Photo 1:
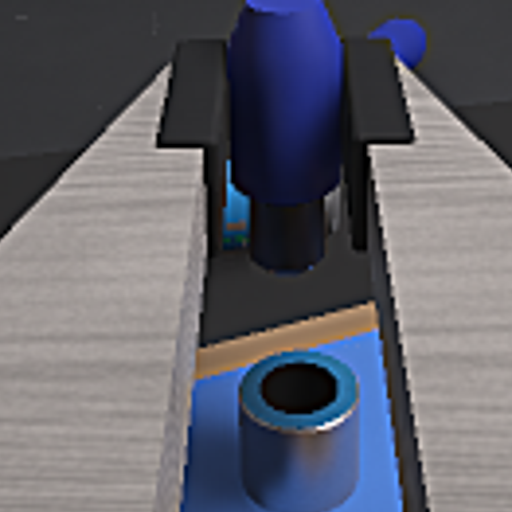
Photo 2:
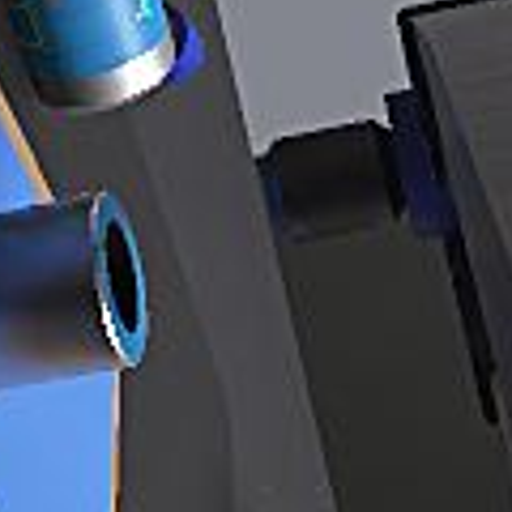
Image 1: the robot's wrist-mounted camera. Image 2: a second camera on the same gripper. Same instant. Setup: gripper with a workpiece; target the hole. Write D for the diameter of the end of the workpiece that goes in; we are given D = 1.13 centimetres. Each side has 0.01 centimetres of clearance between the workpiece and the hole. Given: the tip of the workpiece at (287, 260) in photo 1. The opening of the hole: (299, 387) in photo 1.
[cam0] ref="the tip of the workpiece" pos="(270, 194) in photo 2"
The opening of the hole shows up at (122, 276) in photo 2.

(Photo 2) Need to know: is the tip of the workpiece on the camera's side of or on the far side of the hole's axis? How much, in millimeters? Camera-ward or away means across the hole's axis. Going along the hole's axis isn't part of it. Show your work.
Photo 2: tip at (270, 194), hole at (122, 276)
Photo 1: tip at (287, 260), hole at (299, 387)
Let g be the gap along the axis, d the offset away from photo 2's camera, and s the offset downward in photo 2
s ≈ -5.2 mm
In photo 2 it looks 16.7 mm out along the axis: 0.97 g + 0.24 d = 16.7
In photo 1 it looks -1.5 mm across the axis (right is positive): 0.42 d + 0.91 s = -1.5
Solving: g = 15.3 mm, d = 7.7 mm
Final answer: 7.7 mm to the far side
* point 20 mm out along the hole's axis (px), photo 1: (297, 268)
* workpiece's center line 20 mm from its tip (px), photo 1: (285, 138)
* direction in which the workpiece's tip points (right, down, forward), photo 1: [0.01, 0.95, 0.31]
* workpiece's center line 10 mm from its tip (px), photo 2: (362, 175)
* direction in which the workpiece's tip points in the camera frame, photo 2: [-0.98, 0.21, 0.05]
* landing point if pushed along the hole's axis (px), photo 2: (129, 223)
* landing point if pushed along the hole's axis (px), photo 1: (288, 348)

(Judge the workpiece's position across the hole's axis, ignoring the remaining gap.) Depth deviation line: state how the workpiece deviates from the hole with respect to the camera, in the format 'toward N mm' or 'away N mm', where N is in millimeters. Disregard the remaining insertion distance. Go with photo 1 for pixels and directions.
away 9.0 mm

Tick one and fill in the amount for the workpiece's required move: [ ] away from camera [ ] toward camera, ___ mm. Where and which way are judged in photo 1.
Toward camera, 9.0 mm
